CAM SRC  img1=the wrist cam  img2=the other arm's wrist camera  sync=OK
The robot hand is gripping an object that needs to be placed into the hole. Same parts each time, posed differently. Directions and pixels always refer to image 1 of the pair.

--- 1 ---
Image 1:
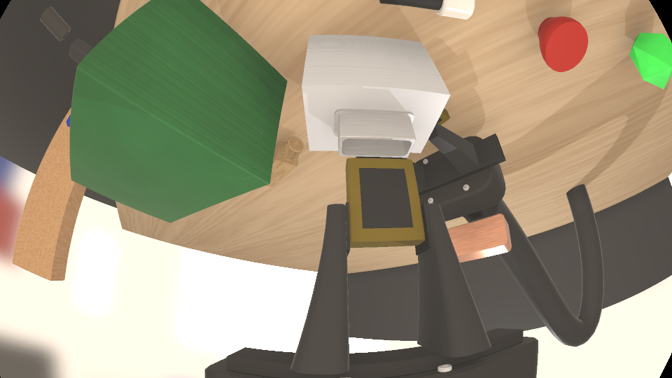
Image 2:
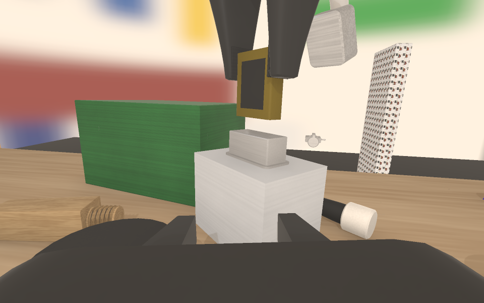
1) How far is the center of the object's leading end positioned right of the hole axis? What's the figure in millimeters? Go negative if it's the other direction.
0.0
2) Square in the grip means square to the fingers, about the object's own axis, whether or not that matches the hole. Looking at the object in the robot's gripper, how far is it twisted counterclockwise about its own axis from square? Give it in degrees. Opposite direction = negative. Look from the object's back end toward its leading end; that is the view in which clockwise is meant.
0
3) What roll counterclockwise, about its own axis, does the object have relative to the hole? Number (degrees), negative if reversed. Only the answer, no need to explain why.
0
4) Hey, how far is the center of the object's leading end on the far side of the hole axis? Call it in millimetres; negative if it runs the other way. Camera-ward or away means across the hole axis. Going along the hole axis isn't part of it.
0.0

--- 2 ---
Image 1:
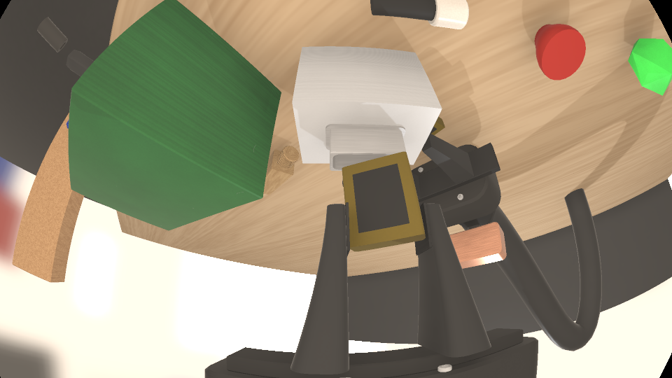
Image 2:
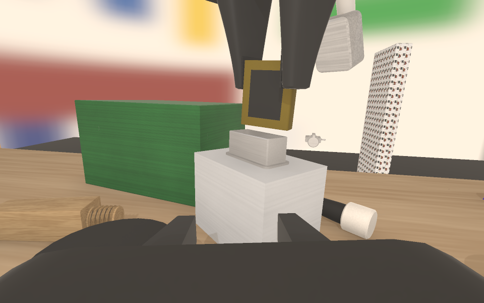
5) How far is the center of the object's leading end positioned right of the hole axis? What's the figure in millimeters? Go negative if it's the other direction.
3.6
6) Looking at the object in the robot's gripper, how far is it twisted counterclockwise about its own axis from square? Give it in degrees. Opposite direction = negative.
24
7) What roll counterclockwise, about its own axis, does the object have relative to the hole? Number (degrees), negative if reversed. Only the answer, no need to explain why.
24
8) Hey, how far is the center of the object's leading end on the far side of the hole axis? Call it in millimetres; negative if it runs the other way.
-4.0

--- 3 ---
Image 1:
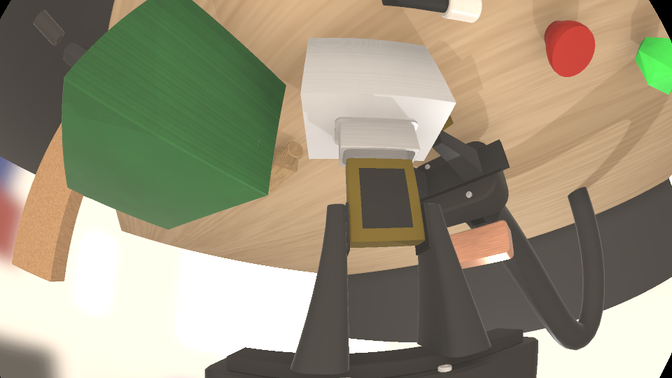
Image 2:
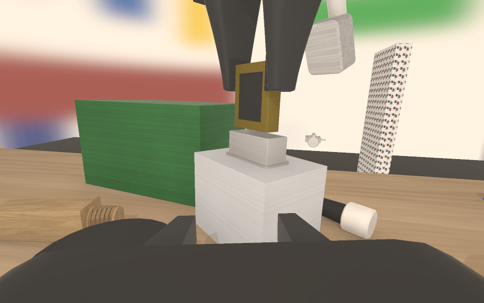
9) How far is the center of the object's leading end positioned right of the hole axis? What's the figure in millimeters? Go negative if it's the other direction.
-0.5
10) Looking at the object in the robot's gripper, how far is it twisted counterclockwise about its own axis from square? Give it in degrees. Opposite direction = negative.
0
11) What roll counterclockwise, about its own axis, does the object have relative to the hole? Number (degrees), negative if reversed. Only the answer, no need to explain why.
0
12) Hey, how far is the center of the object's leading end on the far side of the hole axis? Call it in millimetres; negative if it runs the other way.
1.1

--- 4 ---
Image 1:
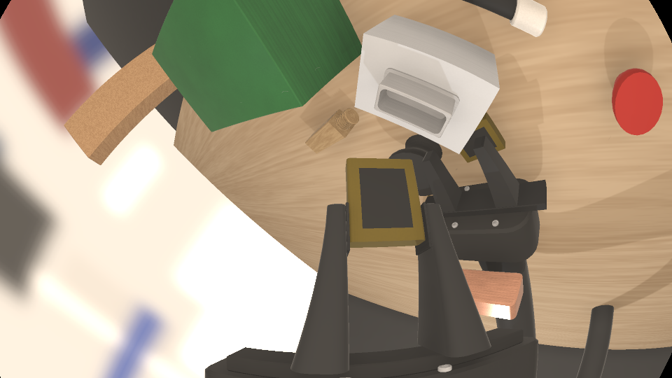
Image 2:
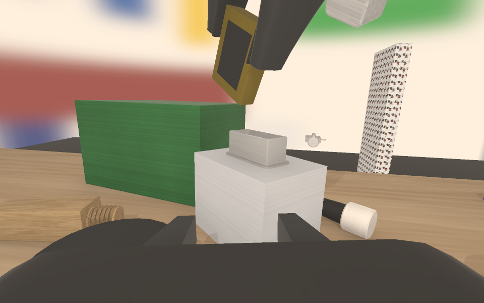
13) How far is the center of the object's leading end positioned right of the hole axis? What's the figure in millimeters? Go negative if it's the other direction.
-1.6
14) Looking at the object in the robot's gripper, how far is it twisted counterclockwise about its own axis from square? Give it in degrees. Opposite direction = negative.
0
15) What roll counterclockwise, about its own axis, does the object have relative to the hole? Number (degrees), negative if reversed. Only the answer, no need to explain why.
0
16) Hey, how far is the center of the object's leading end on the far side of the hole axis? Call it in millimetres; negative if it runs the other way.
16.4

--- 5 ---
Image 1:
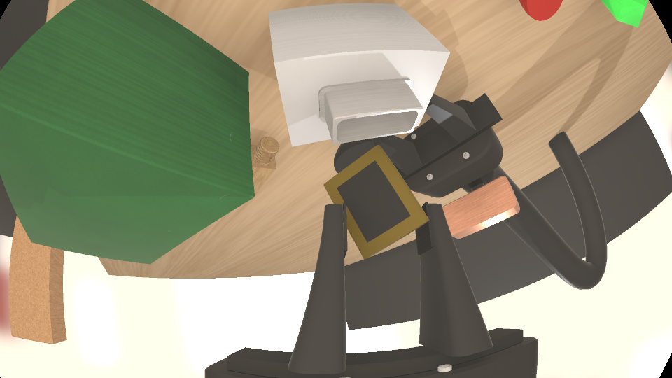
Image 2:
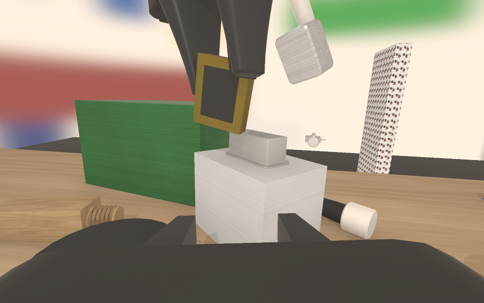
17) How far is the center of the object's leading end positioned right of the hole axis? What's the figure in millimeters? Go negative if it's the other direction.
-15.5
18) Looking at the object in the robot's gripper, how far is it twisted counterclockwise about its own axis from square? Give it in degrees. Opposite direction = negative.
30
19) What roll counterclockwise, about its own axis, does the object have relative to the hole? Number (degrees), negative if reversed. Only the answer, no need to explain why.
31
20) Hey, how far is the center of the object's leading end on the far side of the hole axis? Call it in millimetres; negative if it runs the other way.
16.0

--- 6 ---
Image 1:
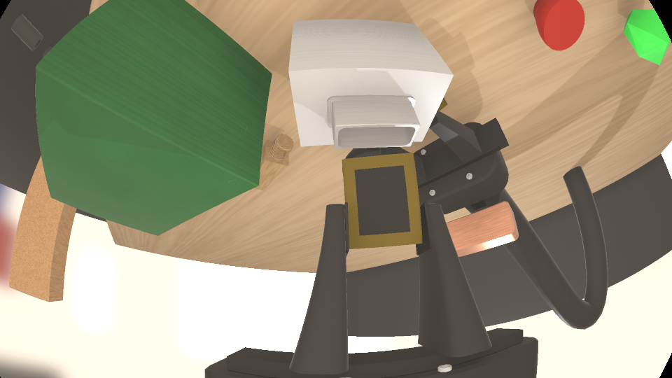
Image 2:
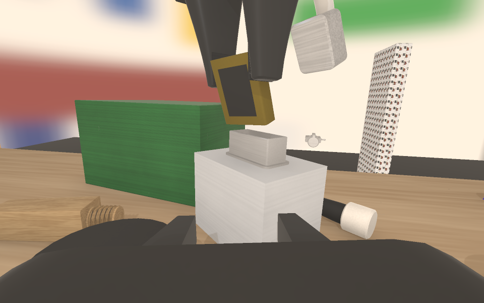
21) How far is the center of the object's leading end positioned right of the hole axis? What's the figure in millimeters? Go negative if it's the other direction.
-1.7
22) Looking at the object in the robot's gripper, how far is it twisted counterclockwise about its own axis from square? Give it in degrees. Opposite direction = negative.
11
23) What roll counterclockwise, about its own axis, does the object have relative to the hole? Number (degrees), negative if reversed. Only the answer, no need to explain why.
12
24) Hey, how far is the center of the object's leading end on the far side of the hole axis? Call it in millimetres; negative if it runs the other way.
5.5
